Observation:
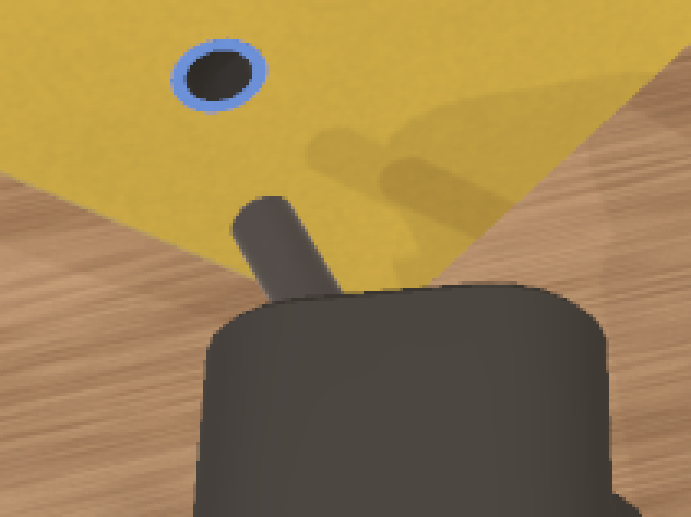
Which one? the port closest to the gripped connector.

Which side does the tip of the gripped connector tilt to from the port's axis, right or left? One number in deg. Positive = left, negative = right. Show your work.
Tip at (257, 213)
10 mm back along its center line: (328, 335)
If it were straight, that would be at (293, 338)
The difference has a component of 34.6 px right
At about 17.7 px/mm, that's 34.6 / 17.7 = 2.0 mm
Its rear end leans asin(2.0 / 10) = 12° that way, so its tip points left
Final answer: 12
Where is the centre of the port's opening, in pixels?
(218, 75)
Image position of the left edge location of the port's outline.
(186, 84)
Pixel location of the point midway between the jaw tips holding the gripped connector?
(441, 440)
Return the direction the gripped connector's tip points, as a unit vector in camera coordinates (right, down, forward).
[-0.44, -0.72, 0.54]
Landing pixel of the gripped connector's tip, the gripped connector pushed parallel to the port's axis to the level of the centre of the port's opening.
(218, 75)
